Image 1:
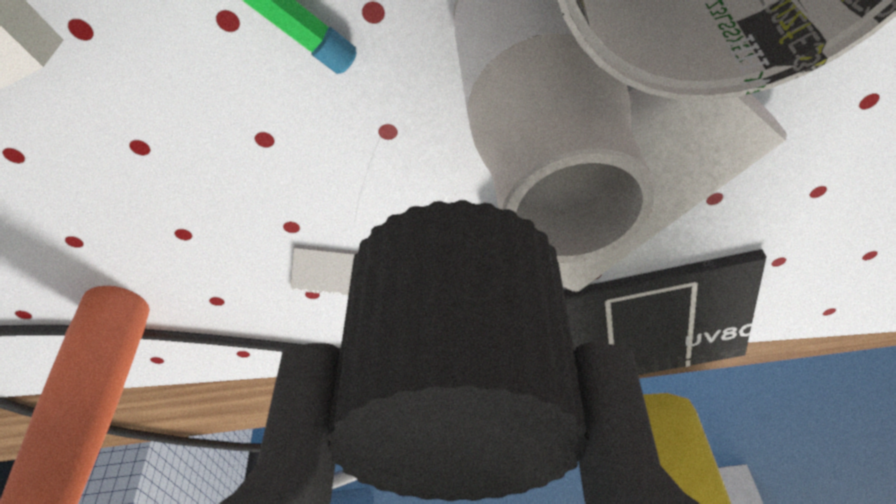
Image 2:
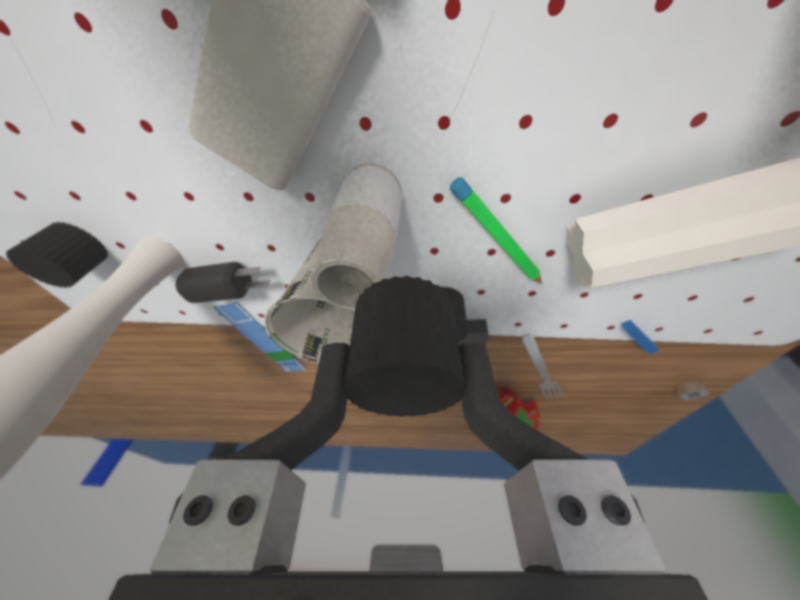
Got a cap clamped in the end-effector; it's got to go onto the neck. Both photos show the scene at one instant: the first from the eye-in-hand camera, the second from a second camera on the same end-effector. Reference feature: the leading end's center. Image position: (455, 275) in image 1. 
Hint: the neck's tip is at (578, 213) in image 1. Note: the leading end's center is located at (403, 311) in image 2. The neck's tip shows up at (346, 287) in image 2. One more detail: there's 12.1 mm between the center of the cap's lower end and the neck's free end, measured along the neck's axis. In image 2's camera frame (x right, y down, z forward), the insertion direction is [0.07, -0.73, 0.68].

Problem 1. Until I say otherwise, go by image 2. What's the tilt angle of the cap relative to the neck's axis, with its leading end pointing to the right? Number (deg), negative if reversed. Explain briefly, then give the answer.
Leading end at (403, 311)
30 mm back along its center line: (404, 392)
If it were straight, that would be at (397, 391)
The difference has a component of 6.9 px to the right
At about 3.51 px/mm, that's 6.9 / 3.51 = 2.0 mm
Its tail end leans asin(2.0 / 30) = 4° that way, so its leading end points to the left
Answer: -4

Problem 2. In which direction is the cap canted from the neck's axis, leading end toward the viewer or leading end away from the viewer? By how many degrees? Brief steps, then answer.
Leading end at (403, 311)
30 mm back along its center line: (404, 392)
If it were straight, that would be at (397, 391)
The difference has a component of 0.7 px toward the viewer
At about 1.63 px/mm, that's 0.7 / 1.63 = 0.4 mm
Its tail end leans asin(0.4 / 30) = 1° that way, so its leading end points away from the viewer
Answer: Away, 1°

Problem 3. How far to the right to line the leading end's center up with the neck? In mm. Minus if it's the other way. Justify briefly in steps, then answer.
Leading end at (403, 311), neck at (346, 287)
Gap along the axis ≈ 12.1 mm
Pushed straight on, it lands at (405, 287)
Its miss has a component of 58.0 px to the right
Scale that way ≈ 2.59 px/mm
Offset = 58.0 / 2.59 = 22.4 mm
Answer: -22.4

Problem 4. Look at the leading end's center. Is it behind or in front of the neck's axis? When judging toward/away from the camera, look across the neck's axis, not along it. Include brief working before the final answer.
Image 2: leading end at (403, 311), neck at (346, 287)
Image 1: leading end at (455, 275), neck at (578, 213)
Let g be the gap along the axis, d the offset away from image 2's camera, and s the offset to the right in image 2
s ≈ 22.4 mm
In image 2 it looks 2.8 mm out along the axis: 0.73 g + 0.68 d - 0.09 s = 2.8
In image 1 it looks 3.9 mm out along the axis: 0.72 g - 0.59 d - 0.37 s = 3.9
Solving: g = 12.1 mm, d = -5.9 mm
Answer: In front
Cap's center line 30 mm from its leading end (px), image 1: (457, 448)
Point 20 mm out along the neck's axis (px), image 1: (606, 300)
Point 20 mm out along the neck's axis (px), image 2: (335, 328)
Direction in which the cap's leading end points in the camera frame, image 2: [0.00, -0.73, 0.68]
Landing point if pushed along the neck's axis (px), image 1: (450, 225)

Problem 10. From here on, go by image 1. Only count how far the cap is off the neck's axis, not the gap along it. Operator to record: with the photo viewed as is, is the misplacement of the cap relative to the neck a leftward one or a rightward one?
Leftward

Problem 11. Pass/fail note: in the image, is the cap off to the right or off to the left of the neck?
Off to the left

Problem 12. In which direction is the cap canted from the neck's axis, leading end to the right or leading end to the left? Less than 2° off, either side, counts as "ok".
Right

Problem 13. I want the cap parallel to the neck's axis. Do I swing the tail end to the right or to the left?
Right
